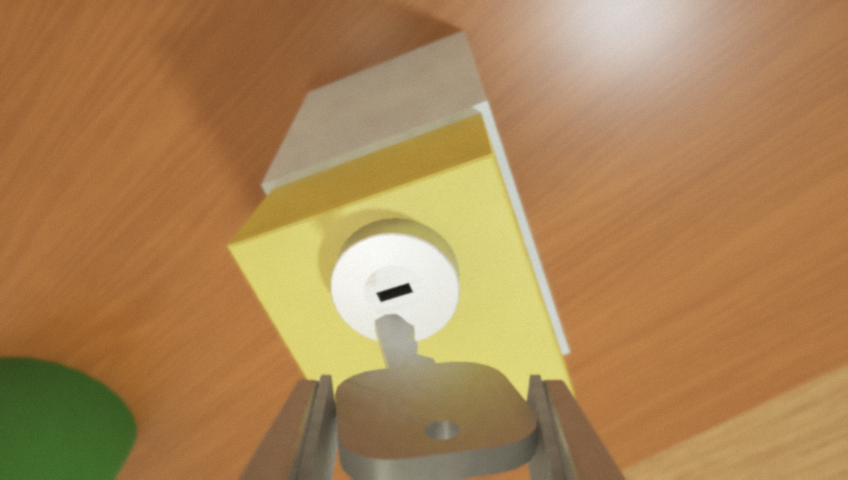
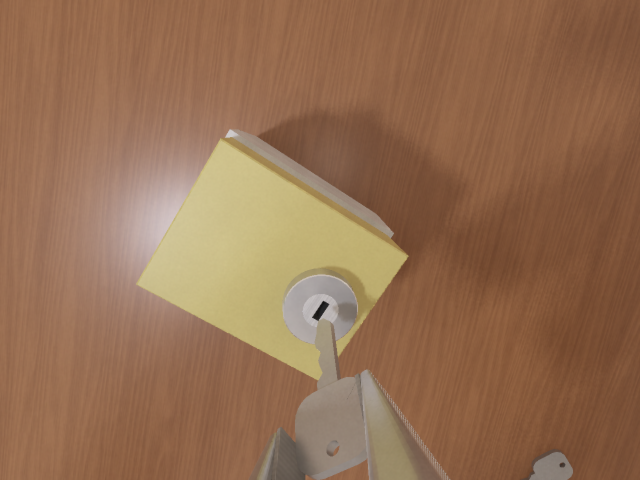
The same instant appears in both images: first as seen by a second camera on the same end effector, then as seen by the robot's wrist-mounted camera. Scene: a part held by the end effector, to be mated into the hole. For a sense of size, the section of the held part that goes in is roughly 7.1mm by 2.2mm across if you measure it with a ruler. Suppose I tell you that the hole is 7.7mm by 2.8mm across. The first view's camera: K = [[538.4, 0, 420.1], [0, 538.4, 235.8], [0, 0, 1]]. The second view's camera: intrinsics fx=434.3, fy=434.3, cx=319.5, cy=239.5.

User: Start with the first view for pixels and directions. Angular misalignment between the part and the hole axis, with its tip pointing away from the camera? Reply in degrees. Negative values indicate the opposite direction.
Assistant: 19
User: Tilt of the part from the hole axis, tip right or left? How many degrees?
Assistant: left, 10 deg
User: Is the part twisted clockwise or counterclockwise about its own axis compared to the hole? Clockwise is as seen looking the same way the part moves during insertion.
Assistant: clockwise
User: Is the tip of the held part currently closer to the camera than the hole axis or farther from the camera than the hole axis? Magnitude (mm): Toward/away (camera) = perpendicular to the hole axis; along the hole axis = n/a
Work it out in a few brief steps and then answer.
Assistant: The first view: tip at (391, 319), hole at (394, 292)
The second view: tip at (322, 321), hole at (320, 310)
Let g be the gap along the axis, d the offset away from the first view's camera, and s the offset to the right in the first view
s ≈ 0.1 mm
In the first view it looks 5.3 mm out along the axis: 0.54 g + 0.84 d = 5.3
In the second view it looks 3.6 mm out along the axis: 0.4 g - 0.88 d + 0.25 s = 3.6
Solving: g = 9.5 mm, d = 0.2 mm
So: farther, 0.2 mm
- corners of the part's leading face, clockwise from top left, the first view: (385, 314), (396, 313), (396, 323), (385, 324)
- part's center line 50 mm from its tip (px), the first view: (451, 463)
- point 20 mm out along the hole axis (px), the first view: (385, 352)
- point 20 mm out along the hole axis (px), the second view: (326, 335)
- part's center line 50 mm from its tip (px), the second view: (338, 466)
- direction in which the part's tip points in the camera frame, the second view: [-0.07, -0.57, 0.82]
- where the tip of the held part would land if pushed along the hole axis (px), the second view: (320, 310)
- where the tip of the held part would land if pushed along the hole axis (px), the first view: (395, 293)
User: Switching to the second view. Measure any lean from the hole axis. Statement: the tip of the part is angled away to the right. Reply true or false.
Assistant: true
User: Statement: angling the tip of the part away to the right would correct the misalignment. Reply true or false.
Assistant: false
